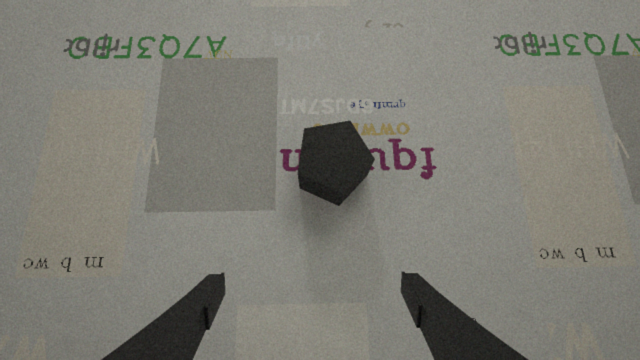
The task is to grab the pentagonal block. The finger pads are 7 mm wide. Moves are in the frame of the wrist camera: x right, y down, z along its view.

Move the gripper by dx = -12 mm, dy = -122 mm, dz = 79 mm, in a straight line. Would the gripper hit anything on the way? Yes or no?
No

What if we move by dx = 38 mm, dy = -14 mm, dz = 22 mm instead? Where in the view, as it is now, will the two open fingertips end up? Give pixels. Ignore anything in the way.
[345, 227] and [491, 226]

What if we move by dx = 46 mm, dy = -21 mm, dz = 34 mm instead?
[365, 204] and [498, 204]

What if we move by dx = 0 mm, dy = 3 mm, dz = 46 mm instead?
[253, 259] and [377, 258]
